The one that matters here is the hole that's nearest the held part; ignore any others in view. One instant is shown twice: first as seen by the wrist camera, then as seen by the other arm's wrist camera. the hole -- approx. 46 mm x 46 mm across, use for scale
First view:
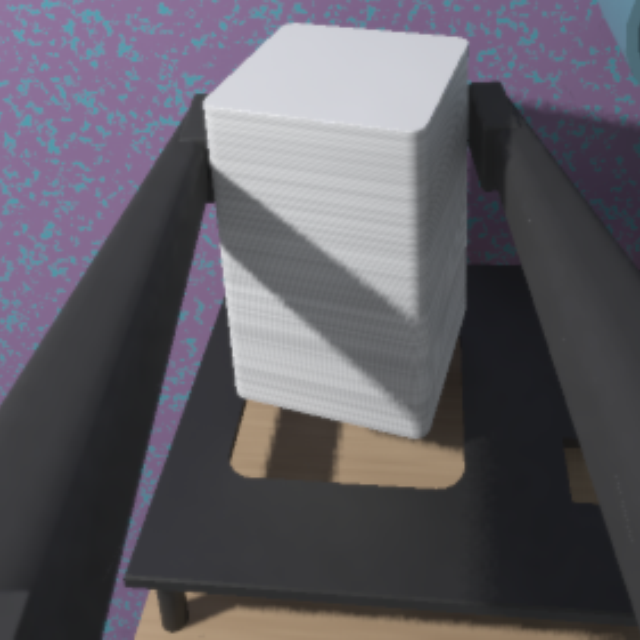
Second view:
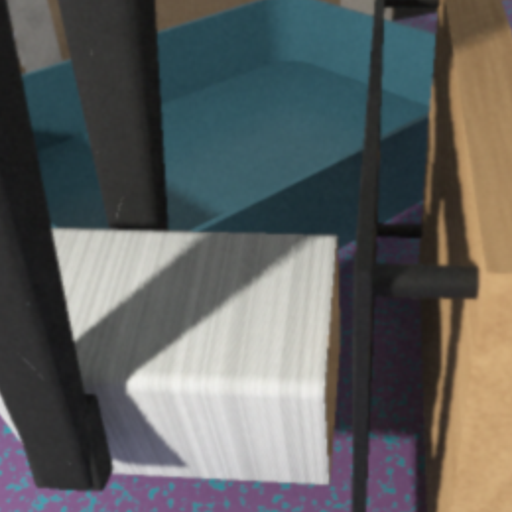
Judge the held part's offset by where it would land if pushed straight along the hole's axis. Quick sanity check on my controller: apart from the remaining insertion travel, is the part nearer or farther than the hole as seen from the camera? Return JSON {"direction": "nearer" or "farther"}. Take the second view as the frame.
{"direction": "farther"}

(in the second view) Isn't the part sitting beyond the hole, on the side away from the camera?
Yes

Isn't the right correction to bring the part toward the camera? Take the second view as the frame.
Yes

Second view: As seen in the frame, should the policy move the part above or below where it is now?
Above

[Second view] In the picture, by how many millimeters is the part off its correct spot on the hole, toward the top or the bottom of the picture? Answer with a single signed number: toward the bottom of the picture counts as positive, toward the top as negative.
+4.7 mm
